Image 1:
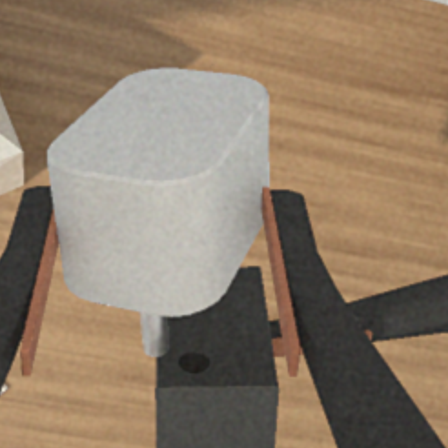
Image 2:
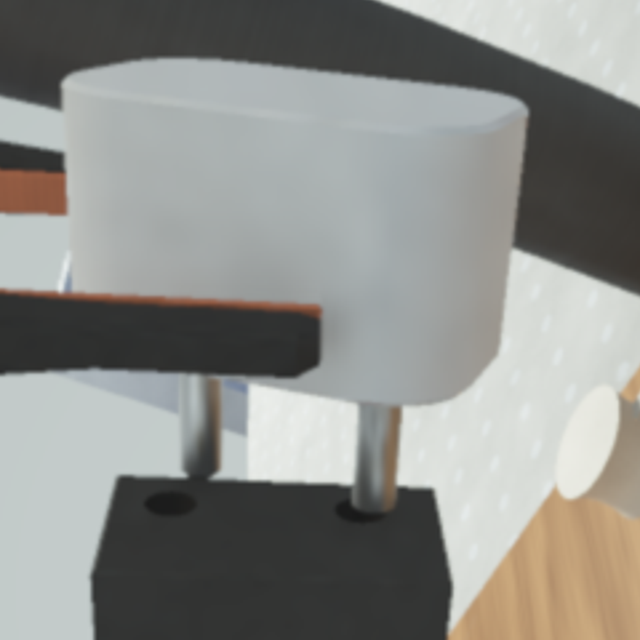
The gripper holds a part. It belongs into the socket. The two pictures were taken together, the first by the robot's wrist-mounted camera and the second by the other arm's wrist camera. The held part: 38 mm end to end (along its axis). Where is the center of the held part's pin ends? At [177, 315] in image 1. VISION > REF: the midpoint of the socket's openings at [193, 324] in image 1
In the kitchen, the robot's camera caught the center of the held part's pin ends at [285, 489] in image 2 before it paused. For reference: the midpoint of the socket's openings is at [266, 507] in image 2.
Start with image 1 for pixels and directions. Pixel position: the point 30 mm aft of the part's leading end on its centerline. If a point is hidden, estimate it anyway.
[167, 164]
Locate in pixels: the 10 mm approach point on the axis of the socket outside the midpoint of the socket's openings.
[193, 277]
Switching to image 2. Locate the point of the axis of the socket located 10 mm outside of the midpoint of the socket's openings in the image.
[268, 415]
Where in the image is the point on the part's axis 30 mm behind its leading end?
[295, 187]
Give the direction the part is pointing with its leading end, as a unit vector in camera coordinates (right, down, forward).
[-0.07, 0.87, 0.48]
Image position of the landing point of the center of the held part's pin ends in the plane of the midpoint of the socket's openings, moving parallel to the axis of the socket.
[285, 495]
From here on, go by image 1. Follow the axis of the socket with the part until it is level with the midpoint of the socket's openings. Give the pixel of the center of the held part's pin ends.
[177, 318]
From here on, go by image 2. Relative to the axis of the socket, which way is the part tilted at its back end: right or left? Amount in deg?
0°
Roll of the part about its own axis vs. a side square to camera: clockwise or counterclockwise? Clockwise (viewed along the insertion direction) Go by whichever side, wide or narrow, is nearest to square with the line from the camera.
Clockwise
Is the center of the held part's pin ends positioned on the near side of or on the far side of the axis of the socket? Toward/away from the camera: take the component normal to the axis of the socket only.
Far side
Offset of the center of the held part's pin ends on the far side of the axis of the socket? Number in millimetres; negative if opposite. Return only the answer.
2.7
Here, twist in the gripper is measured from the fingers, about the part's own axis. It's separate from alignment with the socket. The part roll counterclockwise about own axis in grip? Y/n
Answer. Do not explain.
No
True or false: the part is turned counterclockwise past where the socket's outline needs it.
False
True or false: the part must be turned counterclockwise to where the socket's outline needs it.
True
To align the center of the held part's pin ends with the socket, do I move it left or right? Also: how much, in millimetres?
Left, 1.9 mm
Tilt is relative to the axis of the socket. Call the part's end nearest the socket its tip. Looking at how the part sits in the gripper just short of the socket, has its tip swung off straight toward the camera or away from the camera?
Its tip has swung 3° toward the camera.
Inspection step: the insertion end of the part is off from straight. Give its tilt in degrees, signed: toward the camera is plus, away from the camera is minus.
3°
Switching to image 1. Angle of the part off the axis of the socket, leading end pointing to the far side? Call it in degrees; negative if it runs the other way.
0
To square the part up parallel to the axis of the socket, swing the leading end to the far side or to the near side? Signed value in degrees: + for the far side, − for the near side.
0
